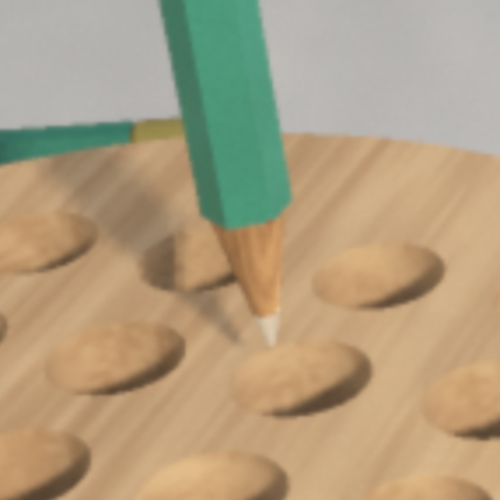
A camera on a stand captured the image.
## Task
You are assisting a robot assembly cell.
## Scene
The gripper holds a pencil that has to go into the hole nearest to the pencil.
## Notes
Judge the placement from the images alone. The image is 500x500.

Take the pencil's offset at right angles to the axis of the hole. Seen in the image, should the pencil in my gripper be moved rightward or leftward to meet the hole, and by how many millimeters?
Rightward, 2.6 mm
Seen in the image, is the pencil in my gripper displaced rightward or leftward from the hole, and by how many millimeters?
Leftward, 2.6 mm
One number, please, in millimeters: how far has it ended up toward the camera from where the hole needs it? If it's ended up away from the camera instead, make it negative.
+1.9 mm
